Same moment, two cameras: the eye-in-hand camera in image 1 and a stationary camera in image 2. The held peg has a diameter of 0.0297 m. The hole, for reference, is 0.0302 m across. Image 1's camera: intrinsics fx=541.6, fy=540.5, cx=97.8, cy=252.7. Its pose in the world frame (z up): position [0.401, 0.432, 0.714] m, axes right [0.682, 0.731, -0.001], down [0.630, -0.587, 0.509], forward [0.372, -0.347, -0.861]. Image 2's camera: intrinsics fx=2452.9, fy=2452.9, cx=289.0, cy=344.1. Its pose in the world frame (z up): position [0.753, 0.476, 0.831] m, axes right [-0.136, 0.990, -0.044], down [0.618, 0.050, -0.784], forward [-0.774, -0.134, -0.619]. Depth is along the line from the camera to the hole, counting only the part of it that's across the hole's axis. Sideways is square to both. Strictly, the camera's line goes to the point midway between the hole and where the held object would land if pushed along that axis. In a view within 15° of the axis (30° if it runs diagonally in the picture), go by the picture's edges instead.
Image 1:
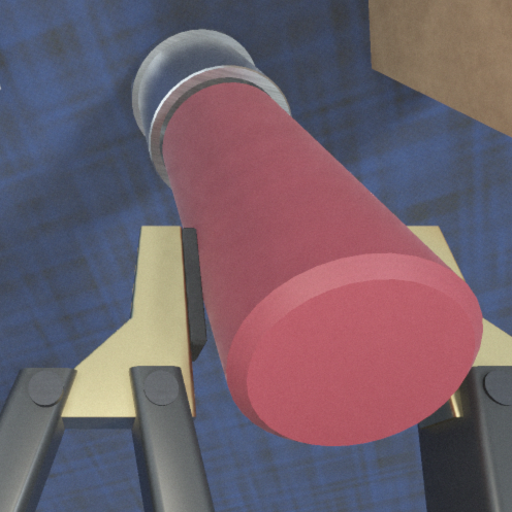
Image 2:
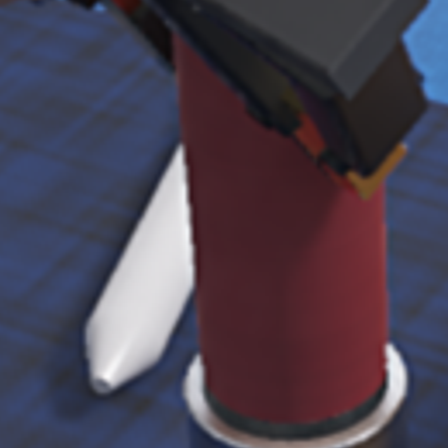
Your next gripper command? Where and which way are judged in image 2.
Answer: It's lined up and straight, so push it straight in.
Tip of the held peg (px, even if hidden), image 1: (222, 142)
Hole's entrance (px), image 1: (220, 139)
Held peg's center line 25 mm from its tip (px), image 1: (246, 183)
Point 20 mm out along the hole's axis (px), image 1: (238, 170)
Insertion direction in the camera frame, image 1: [0.00, -0.51, 0.86]
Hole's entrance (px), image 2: (295, 380)
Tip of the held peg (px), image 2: (295, 372)
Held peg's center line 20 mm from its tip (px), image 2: (289, 271)
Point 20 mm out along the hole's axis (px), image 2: (289, 279)
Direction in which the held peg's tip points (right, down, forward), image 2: [0.04, 0.78, 0.62]
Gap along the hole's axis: 1.8 mm
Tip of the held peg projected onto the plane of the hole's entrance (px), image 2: (295, 381)
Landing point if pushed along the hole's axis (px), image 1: (221, 140)
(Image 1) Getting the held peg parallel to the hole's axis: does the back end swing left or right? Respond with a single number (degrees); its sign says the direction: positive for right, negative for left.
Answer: 0
